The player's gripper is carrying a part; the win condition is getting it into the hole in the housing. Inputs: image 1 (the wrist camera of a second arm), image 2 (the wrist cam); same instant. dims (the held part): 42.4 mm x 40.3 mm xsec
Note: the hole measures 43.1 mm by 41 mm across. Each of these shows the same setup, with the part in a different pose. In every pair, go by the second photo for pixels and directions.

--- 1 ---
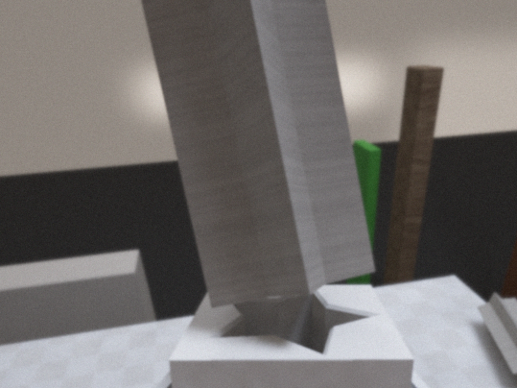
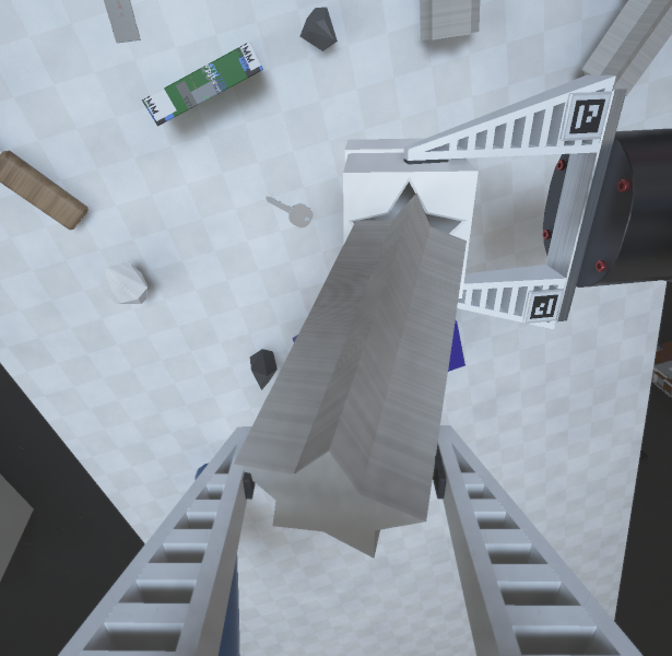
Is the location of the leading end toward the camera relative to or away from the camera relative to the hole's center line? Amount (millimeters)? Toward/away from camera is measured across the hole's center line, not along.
0.0 mm

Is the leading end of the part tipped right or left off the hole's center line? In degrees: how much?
Right, 15°

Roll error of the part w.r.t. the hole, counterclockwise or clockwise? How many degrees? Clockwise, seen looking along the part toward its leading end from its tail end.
Clockwise, 6°

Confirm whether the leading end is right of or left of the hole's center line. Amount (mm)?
0.0 mm
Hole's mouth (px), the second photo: [405, 239]

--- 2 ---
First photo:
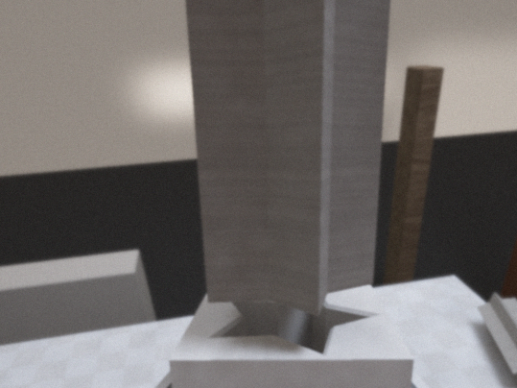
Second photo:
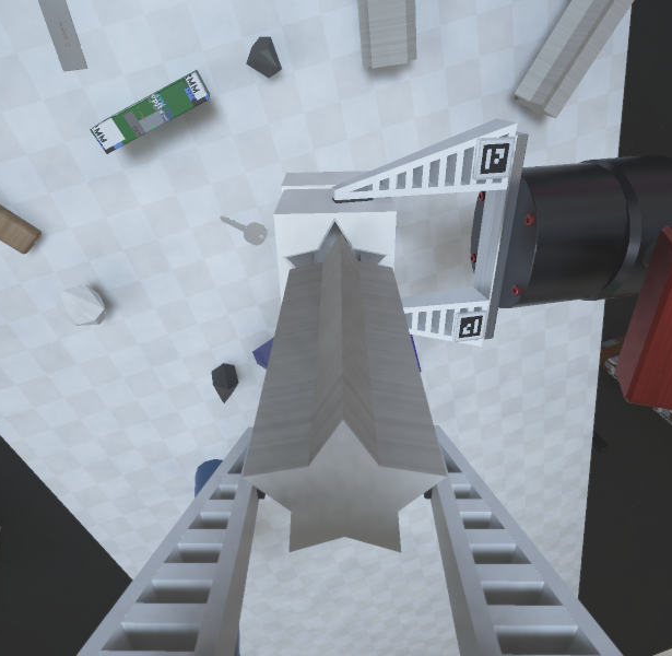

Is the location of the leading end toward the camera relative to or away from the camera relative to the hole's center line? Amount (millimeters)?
Away, 1.0 mm

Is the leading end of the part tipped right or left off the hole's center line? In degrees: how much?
0°

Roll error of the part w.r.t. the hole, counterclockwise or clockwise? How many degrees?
0°

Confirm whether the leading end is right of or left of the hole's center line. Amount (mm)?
Right, 2.2 mm
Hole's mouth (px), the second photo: [336, 272]
